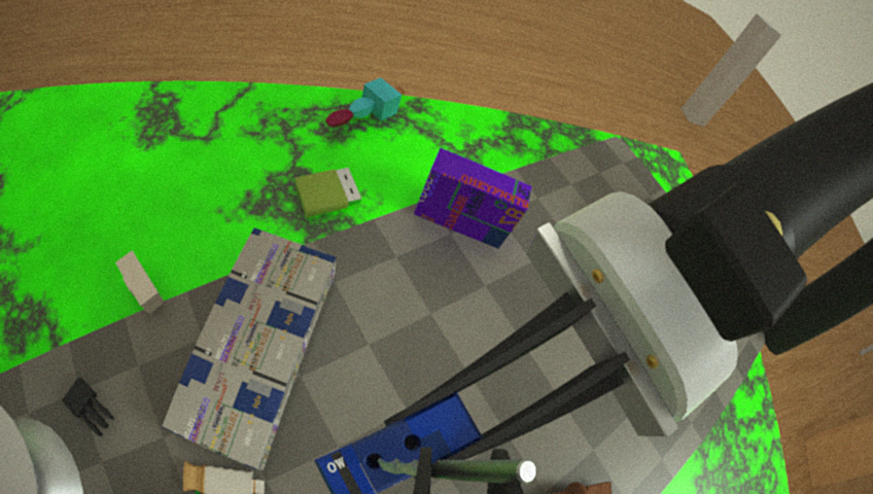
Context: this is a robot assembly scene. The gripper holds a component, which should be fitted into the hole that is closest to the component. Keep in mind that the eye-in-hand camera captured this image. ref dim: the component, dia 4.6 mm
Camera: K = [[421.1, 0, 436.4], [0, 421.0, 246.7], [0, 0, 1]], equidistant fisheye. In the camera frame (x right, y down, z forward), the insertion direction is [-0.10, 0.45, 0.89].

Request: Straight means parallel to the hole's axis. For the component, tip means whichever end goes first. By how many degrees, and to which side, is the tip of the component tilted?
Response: 25° to the left
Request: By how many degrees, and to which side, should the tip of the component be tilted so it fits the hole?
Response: 25° to the right
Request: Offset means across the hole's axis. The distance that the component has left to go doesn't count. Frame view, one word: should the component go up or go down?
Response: up
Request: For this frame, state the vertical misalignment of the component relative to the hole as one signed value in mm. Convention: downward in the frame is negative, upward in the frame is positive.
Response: -1 mm
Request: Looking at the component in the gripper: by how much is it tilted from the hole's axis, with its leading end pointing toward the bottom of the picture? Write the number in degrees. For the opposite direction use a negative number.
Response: 1
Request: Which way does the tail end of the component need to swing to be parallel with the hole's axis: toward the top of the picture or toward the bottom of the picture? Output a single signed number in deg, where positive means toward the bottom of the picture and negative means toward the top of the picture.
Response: 1
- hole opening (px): (373, 461)
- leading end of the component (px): (382, 464)
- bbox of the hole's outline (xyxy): [365, 453, 382, 469]
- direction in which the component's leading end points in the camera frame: [-0.51, 0.40, 0.76]
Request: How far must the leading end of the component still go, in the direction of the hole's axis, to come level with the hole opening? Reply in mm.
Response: Can't tell exactly from nearly end-on: probably 0 to 9 mm. A look from the side would settle it.
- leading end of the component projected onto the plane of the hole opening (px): (383, 464)
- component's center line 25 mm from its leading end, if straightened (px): (380, 469)
